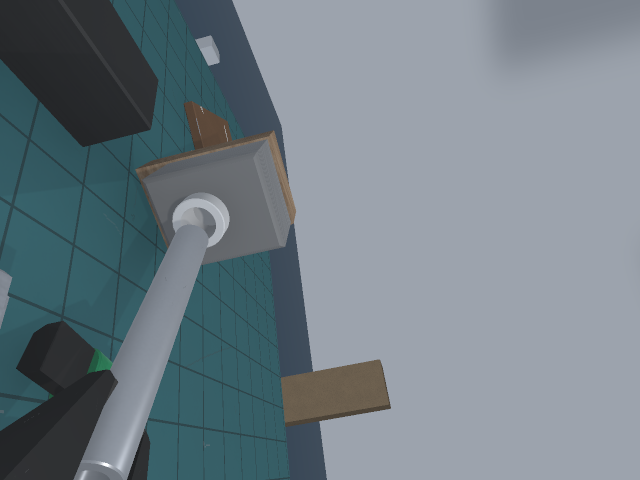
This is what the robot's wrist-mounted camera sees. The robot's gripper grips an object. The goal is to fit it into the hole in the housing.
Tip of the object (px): x=192, y=238
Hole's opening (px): x=198, y=224
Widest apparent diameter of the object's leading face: 34 px
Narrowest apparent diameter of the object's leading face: 27 px
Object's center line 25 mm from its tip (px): x=174, y=280
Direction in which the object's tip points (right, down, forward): [-0.03, -0.54, 0.84]
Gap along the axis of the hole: 10.4 mm
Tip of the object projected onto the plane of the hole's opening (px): x=199, y=228
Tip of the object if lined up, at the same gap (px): x=190, y=233
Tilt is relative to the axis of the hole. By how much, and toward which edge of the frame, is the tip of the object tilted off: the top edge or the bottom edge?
10.3° toward the top edge
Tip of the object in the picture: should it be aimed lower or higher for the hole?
lower
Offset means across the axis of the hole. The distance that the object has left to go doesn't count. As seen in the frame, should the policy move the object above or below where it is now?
Above
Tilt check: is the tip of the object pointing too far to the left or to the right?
left
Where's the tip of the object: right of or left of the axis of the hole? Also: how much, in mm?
0.4 mm right
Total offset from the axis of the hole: 1.9 mm
